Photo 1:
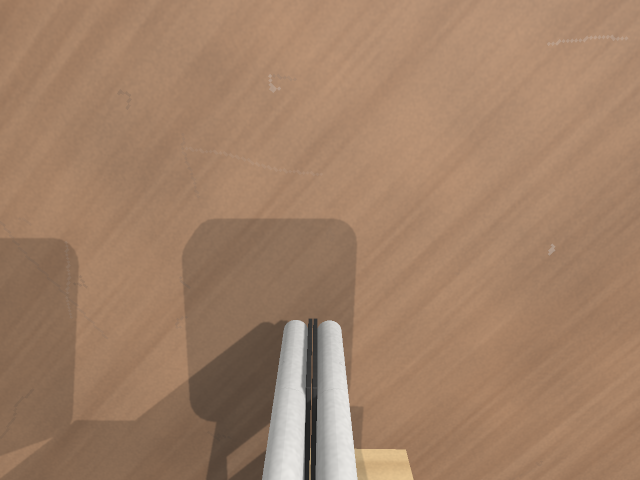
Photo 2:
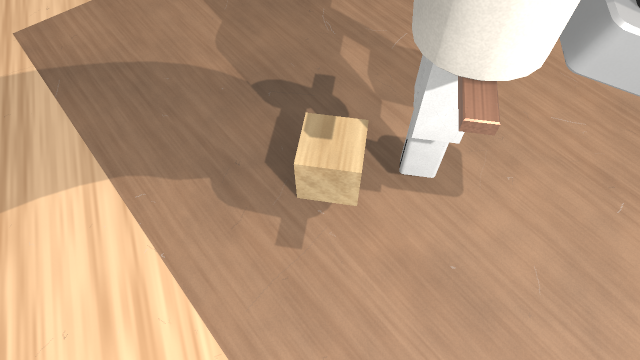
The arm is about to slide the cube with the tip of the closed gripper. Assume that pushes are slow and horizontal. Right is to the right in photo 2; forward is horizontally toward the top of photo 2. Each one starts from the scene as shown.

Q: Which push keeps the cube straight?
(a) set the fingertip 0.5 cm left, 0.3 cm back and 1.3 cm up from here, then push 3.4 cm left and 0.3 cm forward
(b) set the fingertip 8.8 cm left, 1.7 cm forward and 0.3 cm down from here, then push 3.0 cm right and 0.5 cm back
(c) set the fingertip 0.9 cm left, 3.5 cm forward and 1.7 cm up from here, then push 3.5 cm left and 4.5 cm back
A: (a)

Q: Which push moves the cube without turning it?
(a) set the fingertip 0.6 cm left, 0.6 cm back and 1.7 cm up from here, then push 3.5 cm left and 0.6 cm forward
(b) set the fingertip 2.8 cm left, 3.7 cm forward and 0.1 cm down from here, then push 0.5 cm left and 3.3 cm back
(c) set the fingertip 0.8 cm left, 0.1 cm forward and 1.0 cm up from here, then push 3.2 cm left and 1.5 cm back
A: (a)

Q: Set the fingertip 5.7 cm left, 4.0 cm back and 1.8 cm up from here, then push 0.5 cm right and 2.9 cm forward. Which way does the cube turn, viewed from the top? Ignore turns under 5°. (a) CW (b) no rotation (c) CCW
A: b

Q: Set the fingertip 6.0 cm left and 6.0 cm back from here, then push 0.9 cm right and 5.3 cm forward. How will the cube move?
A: It slides along with almost no turn.

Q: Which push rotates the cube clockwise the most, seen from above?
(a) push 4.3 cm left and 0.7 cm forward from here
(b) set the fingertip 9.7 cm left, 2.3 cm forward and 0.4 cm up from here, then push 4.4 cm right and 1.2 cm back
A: (b)

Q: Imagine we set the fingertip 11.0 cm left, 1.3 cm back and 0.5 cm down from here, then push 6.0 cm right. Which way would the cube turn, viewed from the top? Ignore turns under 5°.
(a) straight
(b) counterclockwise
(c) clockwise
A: b

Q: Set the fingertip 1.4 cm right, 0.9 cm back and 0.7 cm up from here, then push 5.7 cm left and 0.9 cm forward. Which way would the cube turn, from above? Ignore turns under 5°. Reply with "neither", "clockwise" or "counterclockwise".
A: neither

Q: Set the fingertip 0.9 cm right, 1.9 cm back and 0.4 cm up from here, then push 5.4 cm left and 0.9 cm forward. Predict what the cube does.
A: It slides, and turns clockwise by about 25° (seen from above).

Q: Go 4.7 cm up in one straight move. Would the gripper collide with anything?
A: No.

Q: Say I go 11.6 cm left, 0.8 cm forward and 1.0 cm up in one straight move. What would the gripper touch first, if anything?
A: The cube
